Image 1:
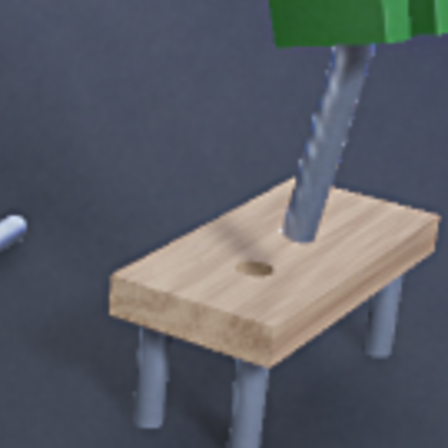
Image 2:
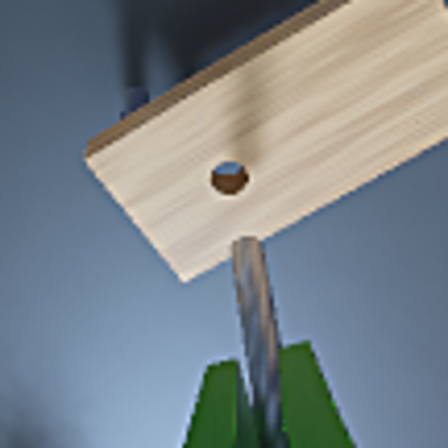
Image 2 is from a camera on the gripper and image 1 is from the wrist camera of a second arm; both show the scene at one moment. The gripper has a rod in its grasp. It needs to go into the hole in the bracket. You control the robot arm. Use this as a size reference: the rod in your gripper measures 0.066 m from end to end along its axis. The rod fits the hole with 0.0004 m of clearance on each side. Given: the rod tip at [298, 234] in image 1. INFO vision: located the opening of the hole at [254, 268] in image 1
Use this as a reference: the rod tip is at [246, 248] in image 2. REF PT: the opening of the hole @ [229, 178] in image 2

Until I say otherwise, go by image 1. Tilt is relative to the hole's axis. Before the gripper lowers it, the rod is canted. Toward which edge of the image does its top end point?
Right

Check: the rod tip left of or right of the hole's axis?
Right

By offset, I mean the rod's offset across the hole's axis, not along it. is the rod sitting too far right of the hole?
yes

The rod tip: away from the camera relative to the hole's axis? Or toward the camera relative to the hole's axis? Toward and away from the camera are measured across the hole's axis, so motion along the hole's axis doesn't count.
Toward

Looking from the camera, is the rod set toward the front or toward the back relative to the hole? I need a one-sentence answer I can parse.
It is set toward the front.

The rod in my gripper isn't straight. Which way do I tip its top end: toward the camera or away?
Away from the camera.

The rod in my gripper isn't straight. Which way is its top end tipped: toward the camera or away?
Toward the camera.
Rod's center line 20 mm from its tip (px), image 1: [333, 117]
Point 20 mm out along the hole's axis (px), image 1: [268, 148]
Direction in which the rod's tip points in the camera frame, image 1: [-0.17, 0.80, 0.58]
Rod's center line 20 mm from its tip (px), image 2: [262, 343]
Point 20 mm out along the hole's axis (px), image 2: [236, 246]
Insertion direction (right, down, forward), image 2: [-0.04, -0.57, 0.82]
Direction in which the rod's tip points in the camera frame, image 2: [-0.09, -0.71, 0.70]
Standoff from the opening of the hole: 8.7 mm
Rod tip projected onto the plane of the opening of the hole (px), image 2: [242, 219]
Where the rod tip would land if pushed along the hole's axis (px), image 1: [291, 286]

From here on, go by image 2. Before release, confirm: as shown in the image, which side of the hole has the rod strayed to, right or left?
Right
